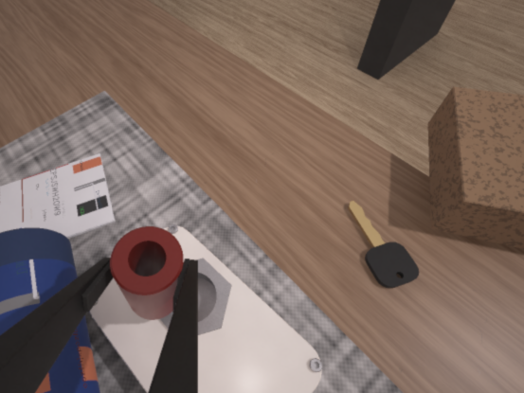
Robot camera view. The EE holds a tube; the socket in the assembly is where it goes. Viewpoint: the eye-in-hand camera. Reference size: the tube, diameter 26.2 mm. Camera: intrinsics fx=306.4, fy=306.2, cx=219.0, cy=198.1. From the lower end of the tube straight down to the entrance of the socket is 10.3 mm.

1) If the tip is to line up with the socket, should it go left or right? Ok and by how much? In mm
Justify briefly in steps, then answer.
Tip at (154, 292), socket at (191, 296)
Gap along the axis ≈ 10.3 mm
Pushed straight in, it lands at (159, 297)
Its miss has a component of 31.8 px left
Scale that way ≈ 1.85 px/mm
Offset = 31.8 / 1.85 = 17.2 mm
=> 17.2 mm right
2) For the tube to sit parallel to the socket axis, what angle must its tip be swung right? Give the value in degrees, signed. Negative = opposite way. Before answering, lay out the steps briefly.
Tip at (154, 292)
50 mm back along its center line: (147, 259)
If it were straight, that would be at (118, 257)
The difference has a component of 27.9 px right
At about 2.66 px/mm, that's 27.9 / 2.66 = 10.5 mm
Its top leans asin(10.5 / 50) = 12° that way, so its tip points left
=> 12
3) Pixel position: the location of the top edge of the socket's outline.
(192, 271)
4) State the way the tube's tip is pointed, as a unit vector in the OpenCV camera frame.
[-0.13, 0.51, 0.85]
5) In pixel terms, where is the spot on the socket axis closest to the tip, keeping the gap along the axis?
(188, 291)
